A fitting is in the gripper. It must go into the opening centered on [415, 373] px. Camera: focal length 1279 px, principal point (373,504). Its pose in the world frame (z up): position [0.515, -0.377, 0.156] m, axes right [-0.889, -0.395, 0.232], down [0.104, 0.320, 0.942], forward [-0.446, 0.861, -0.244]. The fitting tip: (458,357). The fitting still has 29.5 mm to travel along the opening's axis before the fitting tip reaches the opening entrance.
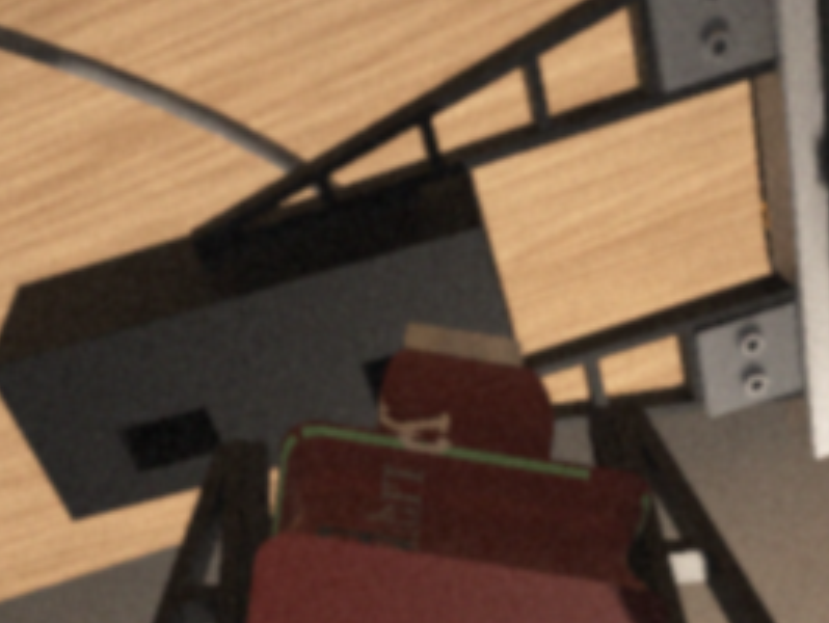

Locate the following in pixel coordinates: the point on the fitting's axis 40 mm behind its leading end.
(447,580)
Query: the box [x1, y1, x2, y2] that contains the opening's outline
[359, 336, 470, 409]
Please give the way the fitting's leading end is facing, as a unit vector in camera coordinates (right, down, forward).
[0.08, -0.63, 0.77]
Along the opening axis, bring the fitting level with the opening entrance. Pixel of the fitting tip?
(442,246)
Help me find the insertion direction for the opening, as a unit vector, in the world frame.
[-0.39, 0.49, -0.78]
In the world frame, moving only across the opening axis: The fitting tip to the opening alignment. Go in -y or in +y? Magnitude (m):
+y, 0.0175 m
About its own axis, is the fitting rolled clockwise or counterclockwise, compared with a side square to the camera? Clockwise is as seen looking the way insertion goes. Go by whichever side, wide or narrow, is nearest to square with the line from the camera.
clockwise
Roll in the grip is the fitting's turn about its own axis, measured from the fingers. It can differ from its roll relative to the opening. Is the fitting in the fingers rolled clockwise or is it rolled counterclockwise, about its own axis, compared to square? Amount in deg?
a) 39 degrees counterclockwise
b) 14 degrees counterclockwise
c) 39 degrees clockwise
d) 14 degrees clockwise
d
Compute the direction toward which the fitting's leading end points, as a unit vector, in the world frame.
[-0.48, 0.43, -0.77]
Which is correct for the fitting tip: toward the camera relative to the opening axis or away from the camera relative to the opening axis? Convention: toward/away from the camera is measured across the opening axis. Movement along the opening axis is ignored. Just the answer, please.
toward
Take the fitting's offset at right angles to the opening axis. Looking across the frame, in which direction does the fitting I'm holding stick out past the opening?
To the right.
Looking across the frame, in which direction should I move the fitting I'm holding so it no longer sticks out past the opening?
To the left.
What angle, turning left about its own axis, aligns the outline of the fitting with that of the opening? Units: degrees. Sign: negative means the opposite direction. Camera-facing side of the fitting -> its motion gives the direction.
+25
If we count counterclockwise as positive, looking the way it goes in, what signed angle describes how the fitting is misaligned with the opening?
-25°
